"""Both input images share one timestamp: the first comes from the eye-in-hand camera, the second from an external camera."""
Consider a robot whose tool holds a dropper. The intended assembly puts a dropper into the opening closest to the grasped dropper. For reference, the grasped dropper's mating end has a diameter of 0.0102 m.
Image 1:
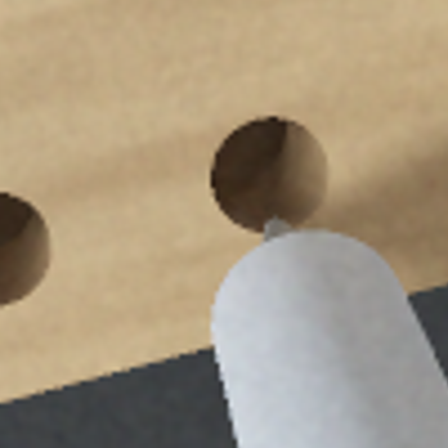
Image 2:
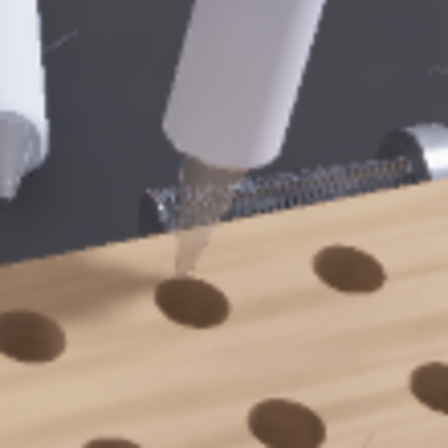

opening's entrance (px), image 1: [269, 175]
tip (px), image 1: [275, 228]
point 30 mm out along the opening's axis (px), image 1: [340, 263]
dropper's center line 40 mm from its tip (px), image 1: [345, 422]
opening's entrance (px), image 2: [192, 302]
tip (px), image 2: [182, 273]
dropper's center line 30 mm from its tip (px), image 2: [237, 76]
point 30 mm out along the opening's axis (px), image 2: [244, 119]
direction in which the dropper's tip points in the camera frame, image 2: [-0.16, 0.73, 0.67]
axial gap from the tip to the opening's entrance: 1 mm
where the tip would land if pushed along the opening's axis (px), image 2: [180, 280]
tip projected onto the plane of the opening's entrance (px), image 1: [273, 225]
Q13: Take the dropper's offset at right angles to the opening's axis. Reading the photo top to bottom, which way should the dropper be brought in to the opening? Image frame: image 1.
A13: Toward the top
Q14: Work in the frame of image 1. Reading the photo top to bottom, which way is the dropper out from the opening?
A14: Toward the bottom
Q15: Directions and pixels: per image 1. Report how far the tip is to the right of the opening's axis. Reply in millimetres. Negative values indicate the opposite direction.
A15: 0
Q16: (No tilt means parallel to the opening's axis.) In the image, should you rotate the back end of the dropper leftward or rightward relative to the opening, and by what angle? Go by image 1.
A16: Rightward, 3°
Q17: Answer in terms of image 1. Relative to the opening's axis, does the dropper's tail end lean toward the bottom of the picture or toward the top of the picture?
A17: down
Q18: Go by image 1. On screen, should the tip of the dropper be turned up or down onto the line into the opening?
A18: down
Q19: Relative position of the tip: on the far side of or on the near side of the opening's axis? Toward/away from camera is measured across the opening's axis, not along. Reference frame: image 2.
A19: far side
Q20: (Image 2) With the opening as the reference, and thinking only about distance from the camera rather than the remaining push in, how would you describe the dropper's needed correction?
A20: Closer to the camera
